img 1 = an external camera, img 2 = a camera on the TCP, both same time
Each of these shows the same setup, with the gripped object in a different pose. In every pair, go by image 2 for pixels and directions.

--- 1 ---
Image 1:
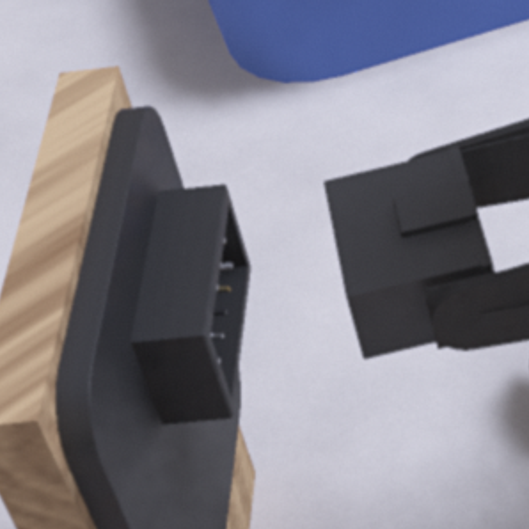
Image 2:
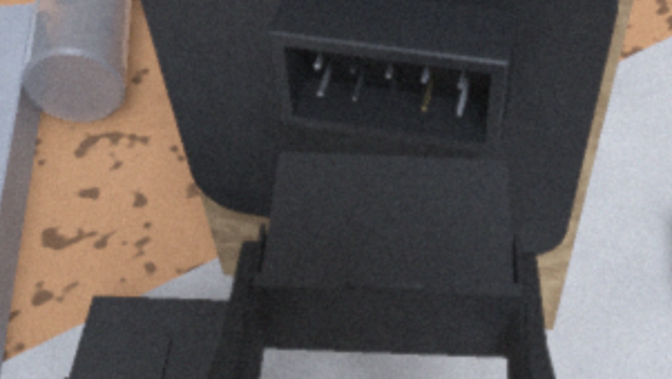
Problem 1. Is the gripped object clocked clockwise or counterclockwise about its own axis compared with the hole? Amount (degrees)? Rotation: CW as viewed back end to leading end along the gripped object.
clockwise, 2°
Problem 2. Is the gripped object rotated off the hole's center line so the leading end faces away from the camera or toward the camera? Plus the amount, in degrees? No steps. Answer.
away, 4°
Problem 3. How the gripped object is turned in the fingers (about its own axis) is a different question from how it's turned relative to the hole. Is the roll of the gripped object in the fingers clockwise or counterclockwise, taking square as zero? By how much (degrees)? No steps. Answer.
0°
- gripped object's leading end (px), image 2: (392, 188)
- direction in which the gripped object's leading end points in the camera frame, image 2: [0.03, -0.81, 0.58]
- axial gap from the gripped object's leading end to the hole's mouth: 19 mm

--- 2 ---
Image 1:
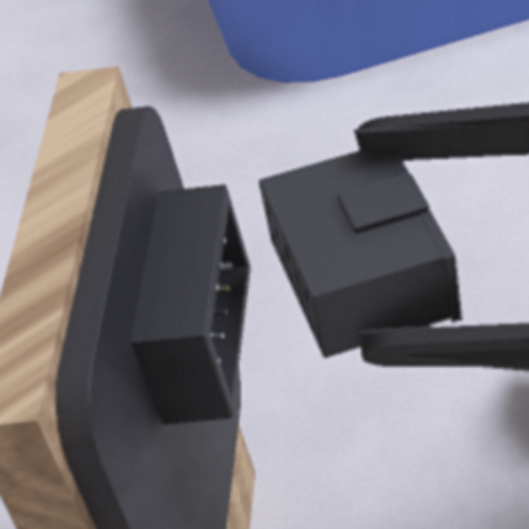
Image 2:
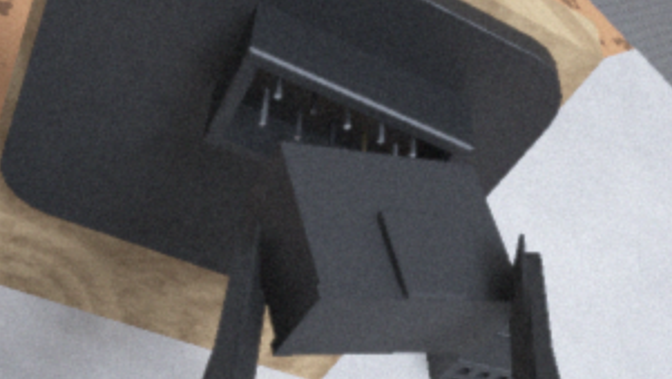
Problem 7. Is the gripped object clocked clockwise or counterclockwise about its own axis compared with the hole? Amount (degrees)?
counterclockwise, 1°
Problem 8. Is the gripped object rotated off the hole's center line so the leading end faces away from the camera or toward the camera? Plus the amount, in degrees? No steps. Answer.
toward, 11°
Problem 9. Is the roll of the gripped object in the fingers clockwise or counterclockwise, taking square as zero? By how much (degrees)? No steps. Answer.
clockwise, 29°
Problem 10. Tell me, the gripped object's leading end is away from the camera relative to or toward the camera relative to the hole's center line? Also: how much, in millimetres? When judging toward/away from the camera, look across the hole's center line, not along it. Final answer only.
toward, 2 mm
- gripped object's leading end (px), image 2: (360, 183)
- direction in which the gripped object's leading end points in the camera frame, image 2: [-0.28, -0.86, 0.43]
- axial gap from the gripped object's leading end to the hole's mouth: 11 mm
